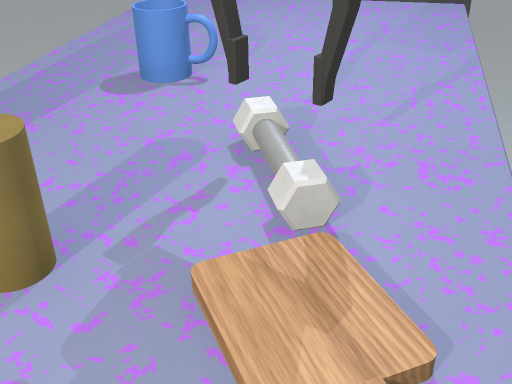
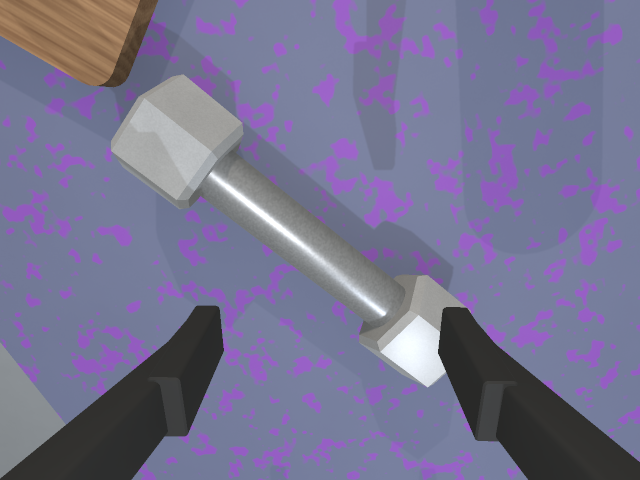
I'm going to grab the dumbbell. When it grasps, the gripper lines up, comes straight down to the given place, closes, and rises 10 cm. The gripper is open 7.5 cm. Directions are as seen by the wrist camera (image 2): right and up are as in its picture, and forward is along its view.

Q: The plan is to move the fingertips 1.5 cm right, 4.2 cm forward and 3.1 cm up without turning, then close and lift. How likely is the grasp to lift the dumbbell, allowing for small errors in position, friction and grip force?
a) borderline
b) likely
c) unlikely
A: c

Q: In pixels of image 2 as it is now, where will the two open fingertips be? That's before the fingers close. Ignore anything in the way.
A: (277, 239) and (443, 239)

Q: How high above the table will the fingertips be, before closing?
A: 2.0 cm

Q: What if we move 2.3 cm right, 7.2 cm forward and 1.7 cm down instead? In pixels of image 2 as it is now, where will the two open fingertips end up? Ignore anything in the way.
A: (300, 330) and (442, 332)

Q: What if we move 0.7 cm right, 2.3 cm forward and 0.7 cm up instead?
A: (252, 299) and (439, 300)

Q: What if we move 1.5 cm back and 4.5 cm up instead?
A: (209, 195) and (455, 195)
